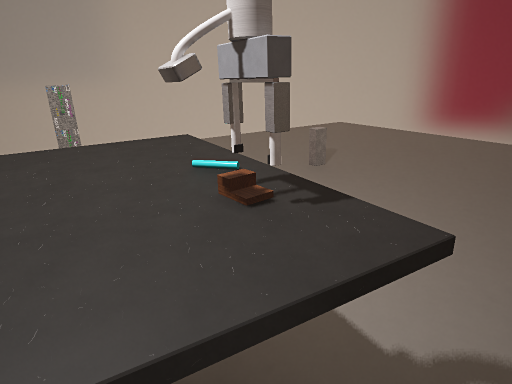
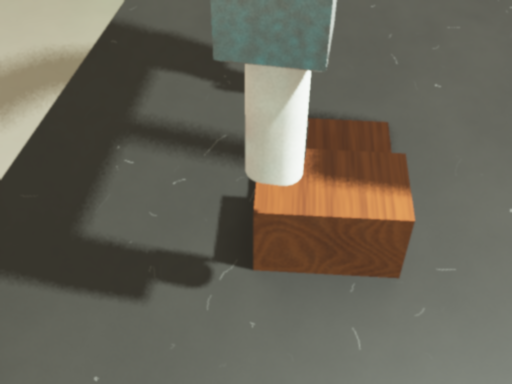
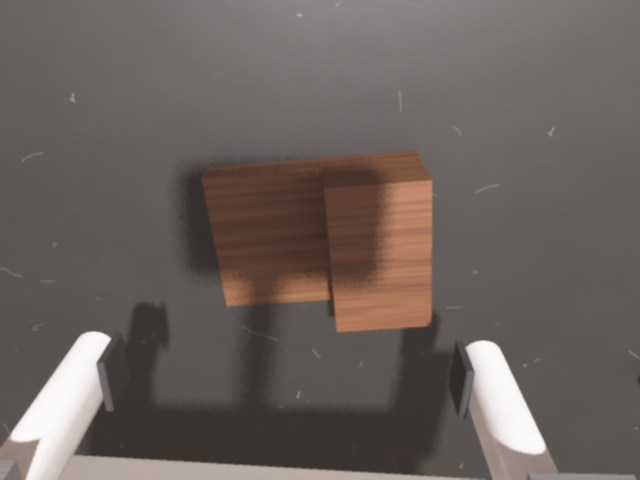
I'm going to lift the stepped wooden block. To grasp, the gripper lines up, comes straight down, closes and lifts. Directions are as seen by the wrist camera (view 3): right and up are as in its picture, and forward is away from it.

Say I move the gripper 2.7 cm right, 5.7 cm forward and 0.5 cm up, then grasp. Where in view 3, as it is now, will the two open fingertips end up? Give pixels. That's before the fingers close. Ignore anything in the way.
(238, 314) and (480, 320)

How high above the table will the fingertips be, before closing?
1.3 cm

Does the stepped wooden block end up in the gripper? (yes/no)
no

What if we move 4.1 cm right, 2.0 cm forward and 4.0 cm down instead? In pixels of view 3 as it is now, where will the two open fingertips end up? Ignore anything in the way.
(258, 453) and (548, 460)

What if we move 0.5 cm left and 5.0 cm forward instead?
(158, 329) and (409, 334)

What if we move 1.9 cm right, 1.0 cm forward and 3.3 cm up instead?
(190, 252) and (497, 259)

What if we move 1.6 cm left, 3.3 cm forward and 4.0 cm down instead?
(116, 438) and (387, 445)

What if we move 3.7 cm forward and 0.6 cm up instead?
(161, 318) and (427, 325)

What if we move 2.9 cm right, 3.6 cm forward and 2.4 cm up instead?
(234, 273) and (501, 280)
